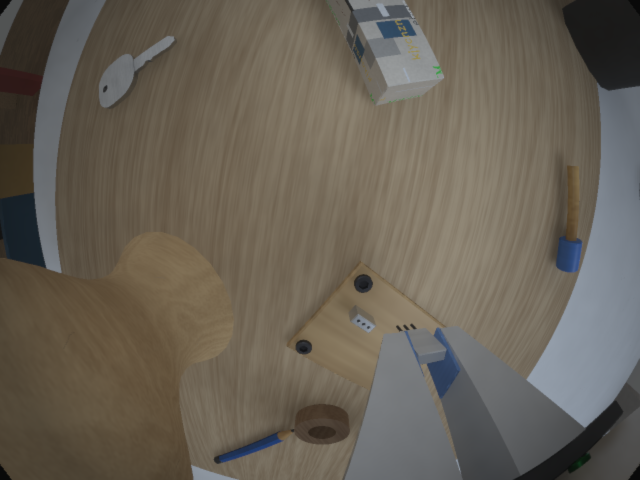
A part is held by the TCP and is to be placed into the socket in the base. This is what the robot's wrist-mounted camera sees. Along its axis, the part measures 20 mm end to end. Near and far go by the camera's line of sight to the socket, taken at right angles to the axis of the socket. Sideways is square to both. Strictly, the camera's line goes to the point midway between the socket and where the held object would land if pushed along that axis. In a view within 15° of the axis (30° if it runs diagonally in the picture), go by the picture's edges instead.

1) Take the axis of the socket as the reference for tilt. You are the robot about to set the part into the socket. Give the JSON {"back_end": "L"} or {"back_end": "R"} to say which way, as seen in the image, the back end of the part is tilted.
{"back_end": "R"}
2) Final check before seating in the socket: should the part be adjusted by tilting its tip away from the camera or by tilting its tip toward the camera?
It should be adjusted by tilting its tip 5° toward the camera.
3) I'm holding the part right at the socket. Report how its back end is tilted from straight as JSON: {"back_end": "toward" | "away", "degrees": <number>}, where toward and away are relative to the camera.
{"back_end": "toward", "degrees": 5}
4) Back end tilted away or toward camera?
toward
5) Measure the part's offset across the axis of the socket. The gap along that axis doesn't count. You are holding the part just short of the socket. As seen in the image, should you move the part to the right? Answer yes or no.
No
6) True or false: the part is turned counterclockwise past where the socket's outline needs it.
True
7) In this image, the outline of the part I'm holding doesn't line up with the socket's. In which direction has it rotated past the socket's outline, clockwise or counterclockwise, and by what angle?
Counterclockwise, 38°.
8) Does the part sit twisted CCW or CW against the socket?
It sits twisted 38° CCW.
